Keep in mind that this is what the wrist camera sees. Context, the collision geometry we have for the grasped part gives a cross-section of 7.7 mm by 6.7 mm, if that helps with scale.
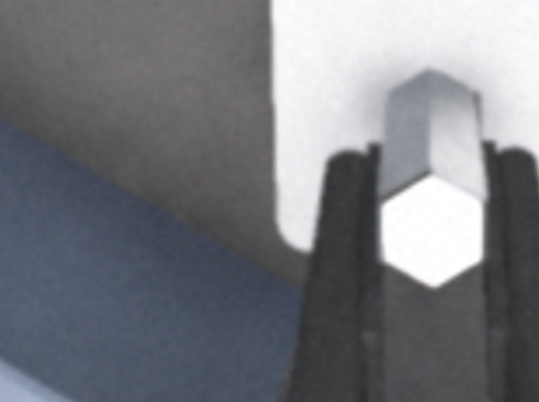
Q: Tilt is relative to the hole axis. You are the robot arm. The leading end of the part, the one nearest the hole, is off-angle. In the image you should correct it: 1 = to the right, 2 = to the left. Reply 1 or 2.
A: 1
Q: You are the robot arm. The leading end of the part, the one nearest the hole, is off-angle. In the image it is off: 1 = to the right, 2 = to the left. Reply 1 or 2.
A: 2
